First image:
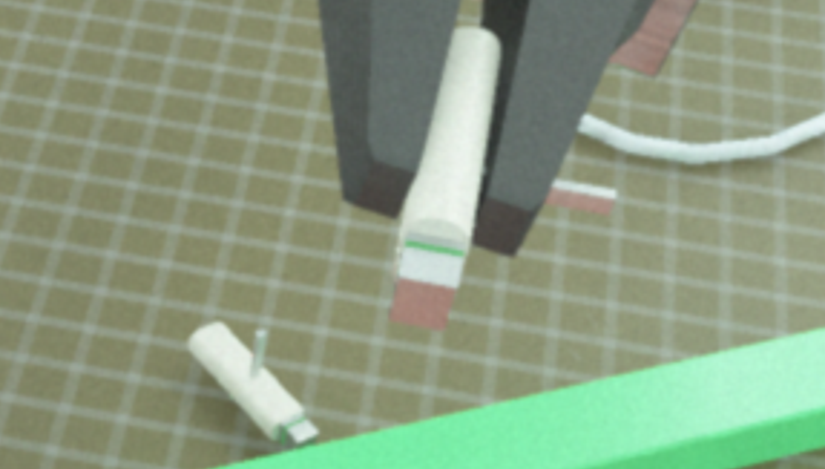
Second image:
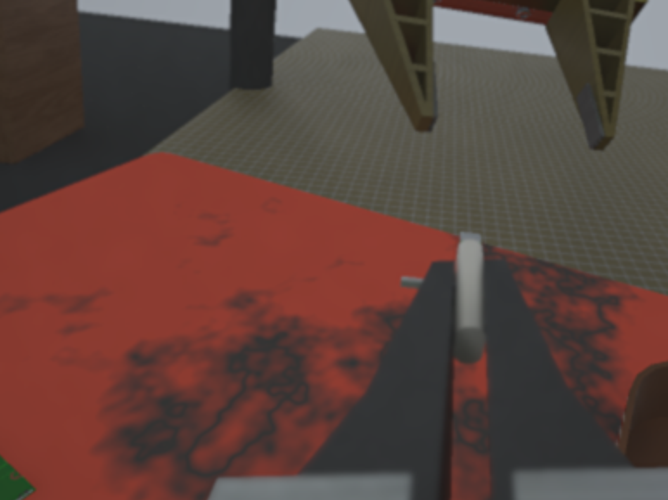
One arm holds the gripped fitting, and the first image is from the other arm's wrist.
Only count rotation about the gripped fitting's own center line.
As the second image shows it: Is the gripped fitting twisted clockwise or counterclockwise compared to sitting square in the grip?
clockwise

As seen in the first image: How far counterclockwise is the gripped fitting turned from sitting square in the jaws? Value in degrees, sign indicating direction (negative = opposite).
9

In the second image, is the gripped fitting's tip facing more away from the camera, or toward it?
away

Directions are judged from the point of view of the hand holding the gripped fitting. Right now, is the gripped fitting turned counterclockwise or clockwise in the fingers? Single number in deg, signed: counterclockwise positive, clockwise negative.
-9
